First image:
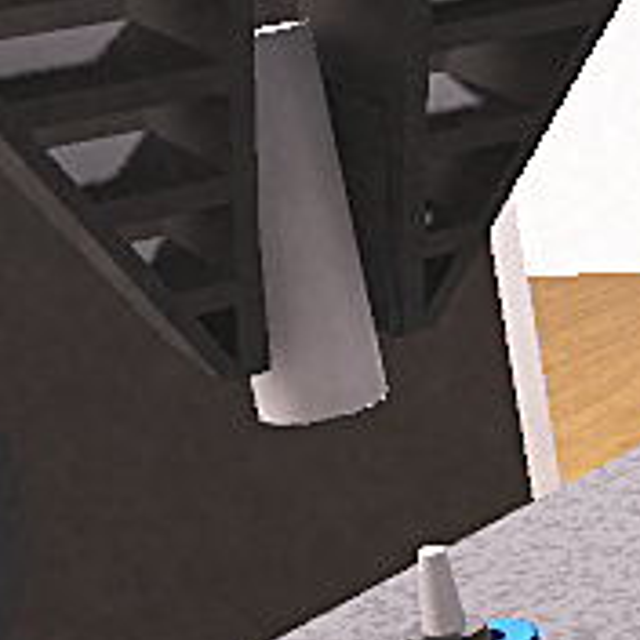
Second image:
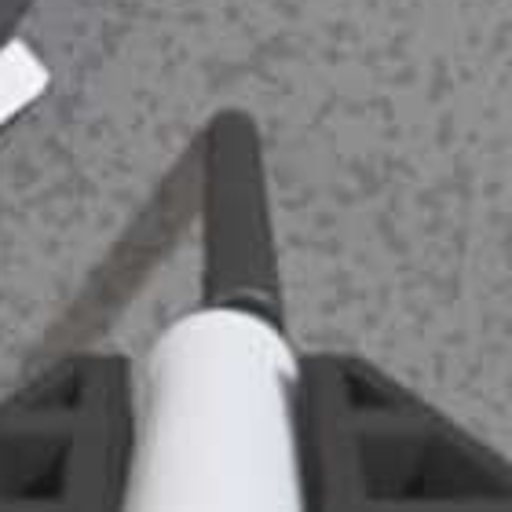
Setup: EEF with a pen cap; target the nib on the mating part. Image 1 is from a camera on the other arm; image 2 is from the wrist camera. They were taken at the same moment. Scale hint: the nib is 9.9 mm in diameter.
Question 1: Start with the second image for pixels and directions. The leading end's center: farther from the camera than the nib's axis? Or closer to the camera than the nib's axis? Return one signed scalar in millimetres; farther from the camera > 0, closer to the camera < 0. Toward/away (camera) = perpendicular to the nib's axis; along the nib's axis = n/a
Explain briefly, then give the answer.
The second image: leading end at (221, 376), nib at (248, 412)
The first image: leading end at (324, 405), nib at (431, 550)
Let g be the gap along the axis, d the offset away from the second image's camera, and s the offset to the right in the second image
s ≈ -2.8 mm
In the second image it looks -3.7 mm out along the axis: 0.5 g + 0.87 d + 0.02 s = -3.7
In the first image it looks 17.8 mm out along the axis: 0.96 g - 0.25 d + 0.14 s = 17.8
Solving: g = 15.5 mm, d = -13.1 mm
Answer: -13.1

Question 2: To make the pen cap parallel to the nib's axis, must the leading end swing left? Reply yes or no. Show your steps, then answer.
Leading end at (221, 376)
20 mm back along its center line: (214, 488)
If it were straight, that would be at (222, 488)
The difference has a component of 8.1 px left
At about 12.05 px/mm, that's 8.1 / 12.05 = 0.7 mm
Its tail end leans asin(0.7 / 20) = 2° that way, so its leading end points right
Answer: yes

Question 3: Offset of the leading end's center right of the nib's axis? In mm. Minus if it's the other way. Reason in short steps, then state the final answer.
Leading end at (221, 376), nib at (248, 412)
Gap along the axis ≈ 15.5 mm
Pushed straight on, it lands at (220, 310)
Its miss has a component of 24.2 px left
Scale that way ≈ 8.79 px/mm
Offset = 24.2 / 8.79 = 2.8 mm
Answer: -2.8

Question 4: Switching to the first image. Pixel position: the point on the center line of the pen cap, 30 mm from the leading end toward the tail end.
(264, 136)

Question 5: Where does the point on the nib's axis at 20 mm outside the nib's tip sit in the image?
(399, 370)

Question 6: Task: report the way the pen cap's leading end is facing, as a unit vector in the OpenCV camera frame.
[0.19, 0.95, 0.25]

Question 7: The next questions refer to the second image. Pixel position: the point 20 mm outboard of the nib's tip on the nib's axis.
(253, 510)

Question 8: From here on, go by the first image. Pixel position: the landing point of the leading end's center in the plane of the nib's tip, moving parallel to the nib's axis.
(349, 539)

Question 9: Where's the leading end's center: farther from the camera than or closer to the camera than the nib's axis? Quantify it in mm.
farther, 10.3 mm

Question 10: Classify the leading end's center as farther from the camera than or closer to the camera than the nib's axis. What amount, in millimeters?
farther, 10.3 mm
